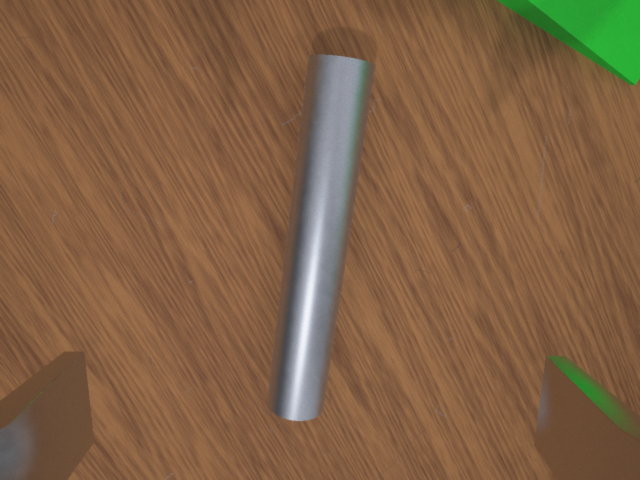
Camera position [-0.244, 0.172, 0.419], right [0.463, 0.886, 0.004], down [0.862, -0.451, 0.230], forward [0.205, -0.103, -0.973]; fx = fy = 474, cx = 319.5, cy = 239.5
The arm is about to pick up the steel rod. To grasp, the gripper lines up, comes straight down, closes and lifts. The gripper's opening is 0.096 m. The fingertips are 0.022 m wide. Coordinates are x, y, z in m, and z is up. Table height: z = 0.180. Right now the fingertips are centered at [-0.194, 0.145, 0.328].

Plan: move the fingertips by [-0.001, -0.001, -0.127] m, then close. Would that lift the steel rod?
No
